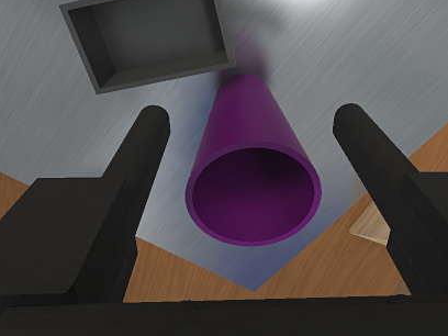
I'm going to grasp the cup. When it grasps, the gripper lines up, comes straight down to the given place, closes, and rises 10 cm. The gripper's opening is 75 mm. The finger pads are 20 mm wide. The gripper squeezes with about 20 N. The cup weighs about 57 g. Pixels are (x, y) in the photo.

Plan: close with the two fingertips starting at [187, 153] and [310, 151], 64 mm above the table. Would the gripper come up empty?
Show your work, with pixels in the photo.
Way in: clear.
The fingers overlap it by 33 mm from their tips.
Width at the pads: 66 mm
Once gripped, the pads press on it head-on.
Weight: about 57 g
Center of mass: [247, 134], 1 mm horizontally from the middle of where it's gripped
The pads can hold that.
Answer: No.
